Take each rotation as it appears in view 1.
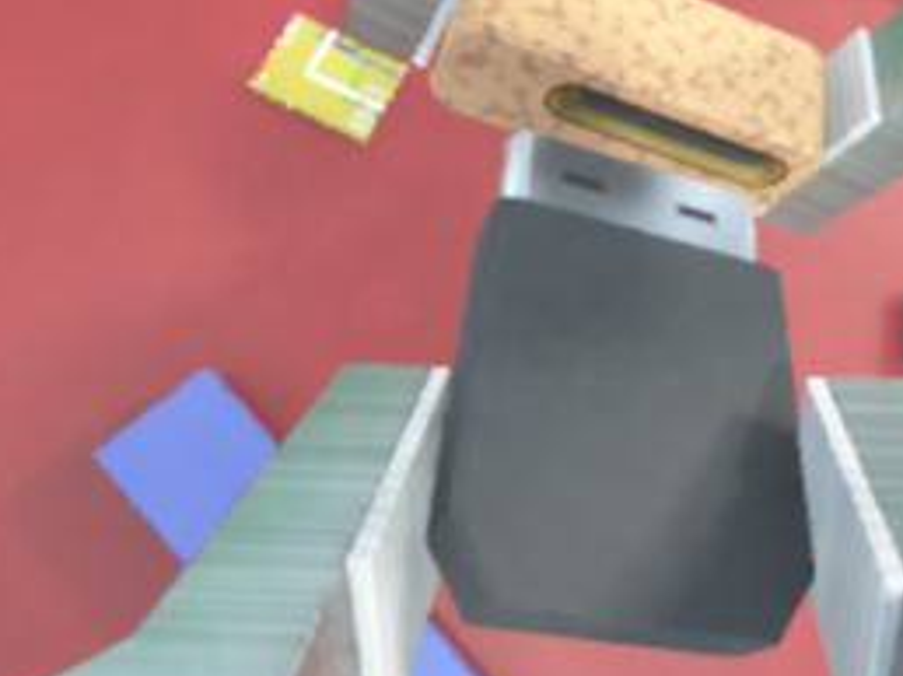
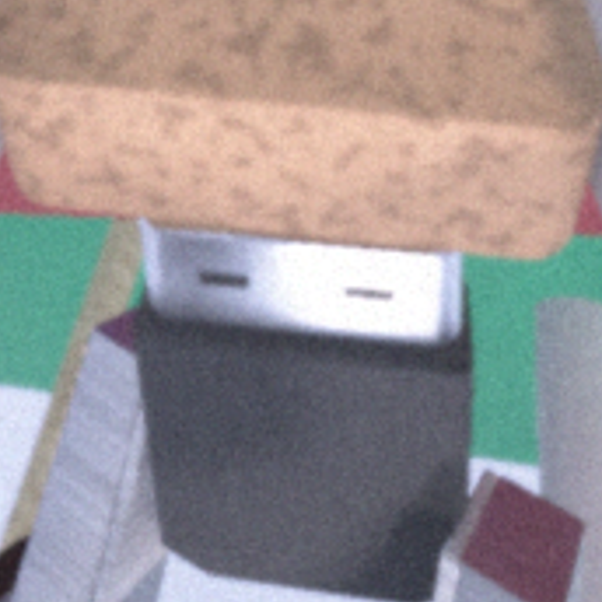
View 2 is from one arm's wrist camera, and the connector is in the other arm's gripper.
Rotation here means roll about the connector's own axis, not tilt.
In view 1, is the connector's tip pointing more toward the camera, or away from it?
away
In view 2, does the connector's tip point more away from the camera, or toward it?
toward
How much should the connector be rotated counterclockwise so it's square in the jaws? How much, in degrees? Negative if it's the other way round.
23
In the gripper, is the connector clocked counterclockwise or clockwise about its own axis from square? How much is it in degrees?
clockwise, 23°
